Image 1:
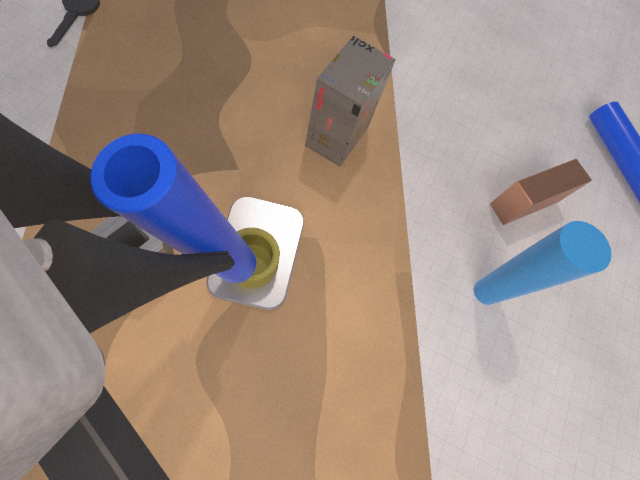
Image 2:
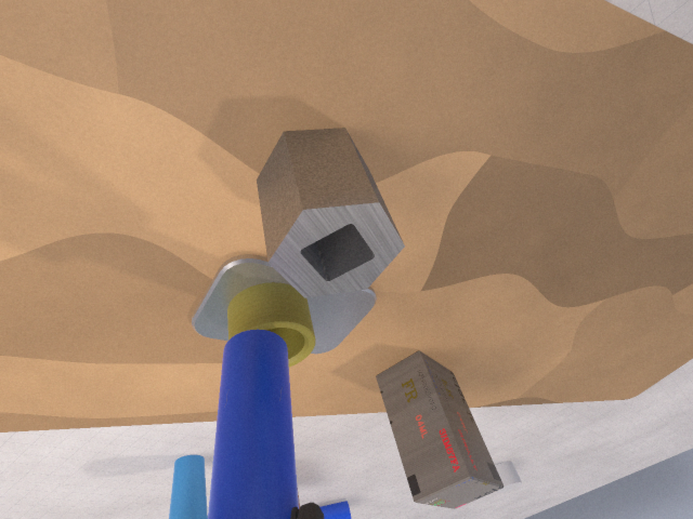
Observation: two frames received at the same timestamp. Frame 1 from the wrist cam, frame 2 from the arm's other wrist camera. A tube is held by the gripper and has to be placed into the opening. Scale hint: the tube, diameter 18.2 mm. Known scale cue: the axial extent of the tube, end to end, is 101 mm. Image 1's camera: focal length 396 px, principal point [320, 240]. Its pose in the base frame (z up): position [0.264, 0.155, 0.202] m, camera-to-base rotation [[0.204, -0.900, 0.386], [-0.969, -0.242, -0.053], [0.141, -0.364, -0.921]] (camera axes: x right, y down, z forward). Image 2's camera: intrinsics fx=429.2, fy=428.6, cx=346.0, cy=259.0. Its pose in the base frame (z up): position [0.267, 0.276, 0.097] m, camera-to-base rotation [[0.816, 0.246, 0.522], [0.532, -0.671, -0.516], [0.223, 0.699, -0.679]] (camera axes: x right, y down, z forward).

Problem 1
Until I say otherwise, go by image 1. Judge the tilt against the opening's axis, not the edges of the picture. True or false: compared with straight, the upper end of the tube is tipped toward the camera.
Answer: True
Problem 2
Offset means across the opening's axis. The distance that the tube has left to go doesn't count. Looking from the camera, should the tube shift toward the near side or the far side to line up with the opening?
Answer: Far side
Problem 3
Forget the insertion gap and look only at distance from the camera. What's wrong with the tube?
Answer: Too close to the camera.
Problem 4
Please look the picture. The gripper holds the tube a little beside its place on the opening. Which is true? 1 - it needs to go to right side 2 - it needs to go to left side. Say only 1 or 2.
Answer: 1
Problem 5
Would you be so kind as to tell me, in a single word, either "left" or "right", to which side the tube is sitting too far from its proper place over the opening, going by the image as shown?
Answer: left
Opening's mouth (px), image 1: [251, 252]
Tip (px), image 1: [236, 263]
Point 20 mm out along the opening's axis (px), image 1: [250, 237]
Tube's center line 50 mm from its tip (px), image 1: [203, 234]
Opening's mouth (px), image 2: [273, 349]
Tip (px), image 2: [255, 352]
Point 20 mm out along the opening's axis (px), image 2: [281, 408]
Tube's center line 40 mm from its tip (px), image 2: [254, 490]
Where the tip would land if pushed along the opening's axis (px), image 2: [254, 336]
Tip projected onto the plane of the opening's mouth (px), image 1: [237, 267]
